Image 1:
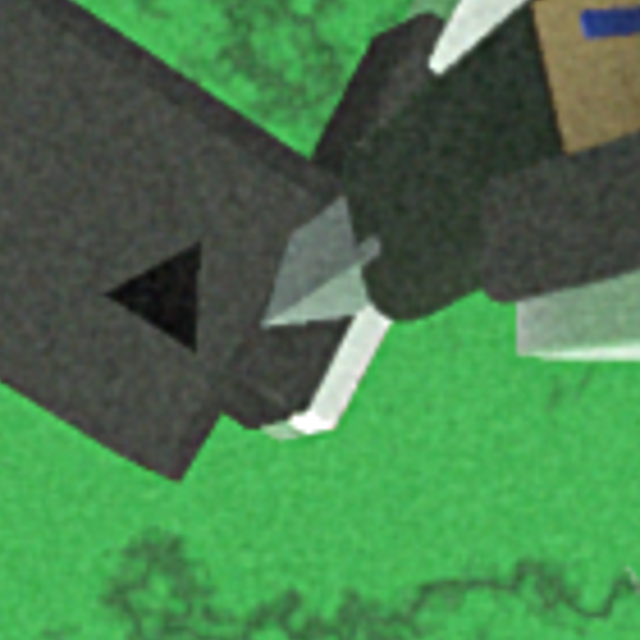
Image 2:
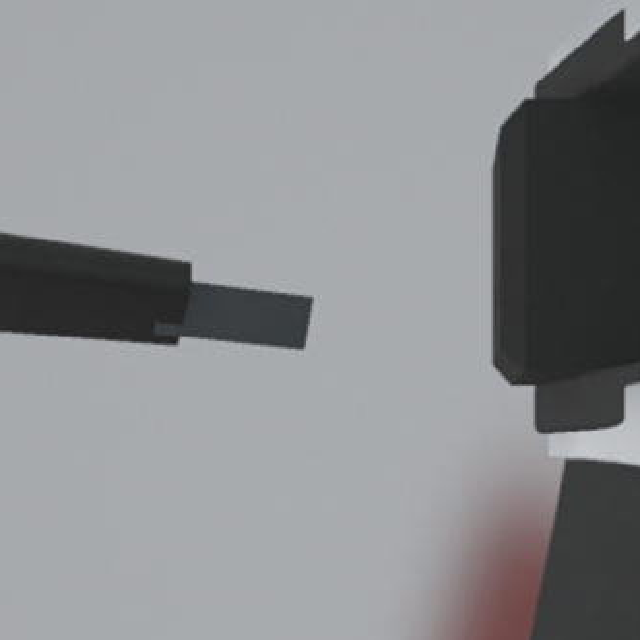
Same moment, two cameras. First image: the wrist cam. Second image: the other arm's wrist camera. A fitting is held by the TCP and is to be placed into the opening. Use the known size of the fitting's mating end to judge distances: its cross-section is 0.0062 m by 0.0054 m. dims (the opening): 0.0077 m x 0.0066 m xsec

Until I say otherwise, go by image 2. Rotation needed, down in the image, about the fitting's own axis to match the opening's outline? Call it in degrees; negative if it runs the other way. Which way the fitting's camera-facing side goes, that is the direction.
39
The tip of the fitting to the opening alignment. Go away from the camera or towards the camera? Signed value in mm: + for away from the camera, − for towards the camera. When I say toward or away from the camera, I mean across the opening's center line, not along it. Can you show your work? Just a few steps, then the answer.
Image 2: tip at (306, 319), opening at (495, 307)
Image 1: tip at (301, 293), opening at (166, 296)
Let g be the gap along the axis, d the offset away from image 2's camera, and s the offset downward in image 2
s ≈ 1.3 mm
In image 2 it looks 21.0 mm out along the axis: 1.0 g + 0.05 d = 21.0
In image 1 it looks -2.1 mm across the axis (down is positive): 0.91 d + 0.43 s = -2.1
Solving: g = 21.1 mm, d = -2.9 mm
Answer: 2.9
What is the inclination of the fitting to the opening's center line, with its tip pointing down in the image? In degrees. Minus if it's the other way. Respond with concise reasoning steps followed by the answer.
Tip at (306, 319)
30 mm back along its center line: (28, 286)
If it were straight, that would be at (39, 319)
The difference has a component of 32.7 px up in the image
At about 9.3 px/mm, that's 32.7 / 9.3 = 3.5 mm
Its tail end leans asin(3.5 / 30) = 7° that way, so its tip points down in the image
Answer: 7
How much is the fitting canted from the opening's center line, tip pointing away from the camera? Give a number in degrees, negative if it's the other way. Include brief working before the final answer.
If it were straight, the fitting would be seen about 95° from end-on
It's seen about 77° from end-on
Its tail end leans 95 - 77 = 18° towards the camera, so its tip points away from the camera
Answer: 18
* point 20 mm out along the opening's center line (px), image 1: (250, 316)
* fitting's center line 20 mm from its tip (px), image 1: (437, 200)
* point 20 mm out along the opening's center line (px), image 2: (319, 307)
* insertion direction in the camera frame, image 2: [1.00, 0.00, -0.01]
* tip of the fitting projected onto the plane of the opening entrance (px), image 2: (496, 319)
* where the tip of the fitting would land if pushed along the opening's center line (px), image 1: (208, 274)
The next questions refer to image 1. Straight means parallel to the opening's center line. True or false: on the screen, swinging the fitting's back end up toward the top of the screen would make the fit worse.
True
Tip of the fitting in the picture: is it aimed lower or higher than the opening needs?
lower
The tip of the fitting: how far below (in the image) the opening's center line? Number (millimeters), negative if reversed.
-2.0
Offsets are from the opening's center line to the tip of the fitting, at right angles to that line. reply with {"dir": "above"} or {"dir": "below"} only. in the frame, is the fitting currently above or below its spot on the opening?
{"dir": "above"}
